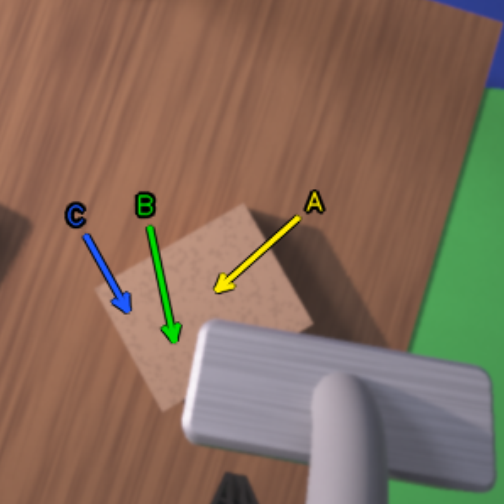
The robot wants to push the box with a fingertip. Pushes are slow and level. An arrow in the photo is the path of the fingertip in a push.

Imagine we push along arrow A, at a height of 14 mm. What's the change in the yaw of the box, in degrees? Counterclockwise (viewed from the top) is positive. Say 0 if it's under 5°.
0
